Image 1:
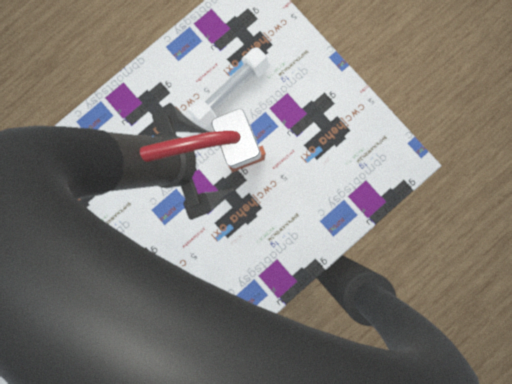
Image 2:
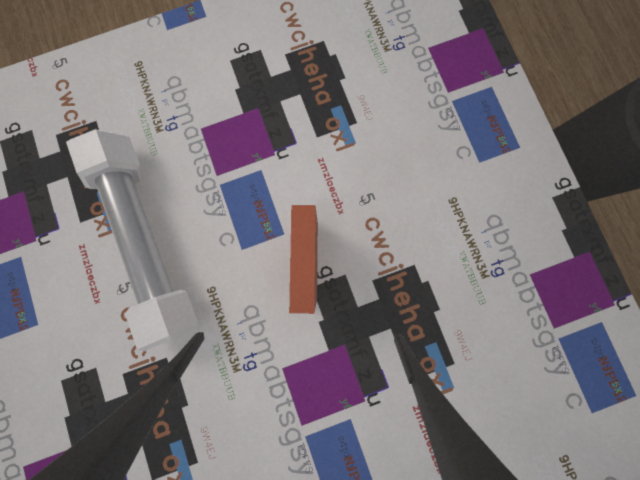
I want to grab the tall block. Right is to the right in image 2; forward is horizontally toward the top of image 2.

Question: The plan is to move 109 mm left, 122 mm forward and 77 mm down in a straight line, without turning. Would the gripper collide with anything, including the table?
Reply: Yes
